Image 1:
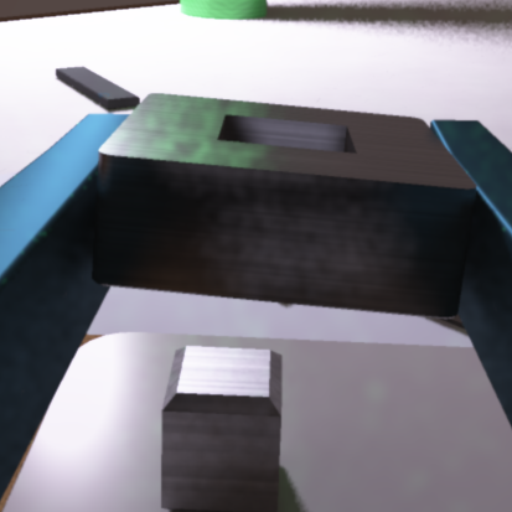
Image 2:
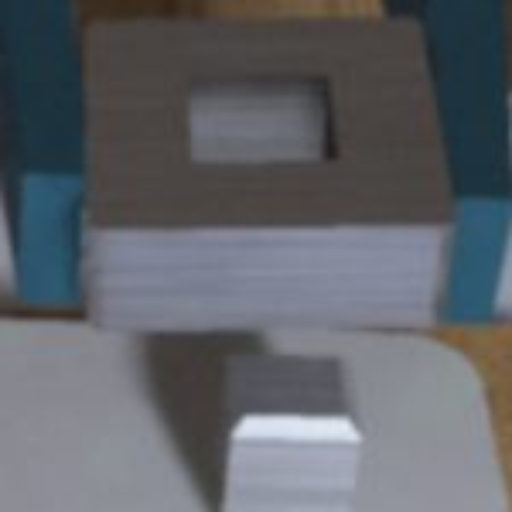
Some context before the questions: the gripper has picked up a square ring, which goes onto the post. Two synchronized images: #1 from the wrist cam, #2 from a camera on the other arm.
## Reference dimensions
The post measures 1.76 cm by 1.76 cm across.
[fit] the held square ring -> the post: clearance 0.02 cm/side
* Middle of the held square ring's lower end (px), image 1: (275,243)
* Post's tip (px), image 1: (225,370)
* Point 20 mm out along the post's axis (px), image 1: (228,251)
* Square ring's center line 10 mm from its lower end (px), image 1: (282,175)
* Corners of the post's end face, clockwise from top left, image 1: (186,346), (270,349), (268,396), (176,392)
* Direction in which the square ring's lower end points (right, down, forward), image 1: [-0.09, 0.97, 0.21]
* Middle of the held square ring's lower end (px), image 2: (257,219)
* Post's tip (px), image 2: (293,385)
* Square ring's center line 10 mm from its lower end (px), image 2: (260,157)
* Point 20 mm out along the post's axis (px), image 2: (308,265)
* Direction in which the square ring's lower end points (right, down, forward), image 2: [0.00, 0.68, 0.73]
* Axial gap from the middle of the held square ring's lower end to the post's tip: 23.7 mm
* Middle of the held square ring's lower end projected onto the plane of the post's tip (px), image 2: (241,362)
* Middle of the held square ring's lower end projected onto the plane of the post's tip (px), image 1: (269,389)

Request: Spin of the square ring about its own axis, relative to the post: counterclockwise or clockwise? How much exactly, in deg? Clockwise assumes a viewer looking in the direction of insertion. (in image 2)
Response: 0.0°

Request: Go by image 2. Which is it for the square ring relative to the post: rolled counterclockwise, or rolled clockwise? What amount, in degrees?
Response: 0.0°

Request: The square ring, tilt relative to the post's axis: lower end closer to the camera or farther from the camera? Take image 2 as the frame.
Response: Farther

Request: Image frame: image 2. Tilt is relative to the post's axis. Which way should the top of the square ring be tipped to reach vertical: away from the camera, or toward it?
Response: away

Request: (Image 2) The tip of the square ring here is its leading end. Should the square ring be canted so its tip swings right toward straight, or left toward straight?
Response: Left

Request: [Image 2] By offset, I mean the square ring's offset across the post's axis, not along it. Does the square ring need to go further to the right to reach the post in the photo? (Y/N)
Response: Y

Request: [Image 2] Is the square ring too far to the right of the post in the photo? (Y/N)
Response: N

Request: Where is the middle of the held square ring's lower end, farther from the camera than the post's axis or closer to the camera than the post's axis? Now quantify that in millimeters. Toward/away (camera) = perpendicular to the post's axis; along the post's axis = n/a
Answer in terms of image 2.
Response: 3.9 mm farther

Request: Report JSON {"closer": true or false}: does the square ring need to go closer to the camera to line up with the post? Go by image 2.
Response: {"closer": true}

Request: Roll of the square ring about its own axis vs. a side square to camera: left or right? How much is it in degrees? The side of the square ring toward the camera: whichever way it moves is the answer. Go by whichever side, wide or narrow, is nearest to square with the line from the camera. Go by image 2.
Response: 4.7° right

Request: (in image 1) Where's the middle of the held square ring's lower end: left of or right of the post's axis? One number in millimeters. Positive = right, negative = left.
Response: 6.8

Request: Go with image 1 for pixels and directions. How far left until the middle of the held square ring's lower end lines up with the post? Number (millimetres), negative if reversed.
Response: 6.8

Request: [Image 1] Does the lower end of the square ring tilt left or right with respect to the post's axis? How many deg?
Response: 3.4° left

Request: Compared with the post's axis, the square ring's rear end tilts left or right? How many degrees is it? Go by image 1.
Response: 3.4° right

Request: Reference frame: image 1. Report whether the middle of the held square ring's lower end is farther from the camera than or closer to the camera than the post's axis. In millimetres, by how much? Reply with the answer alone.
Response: 5.0 mm closer
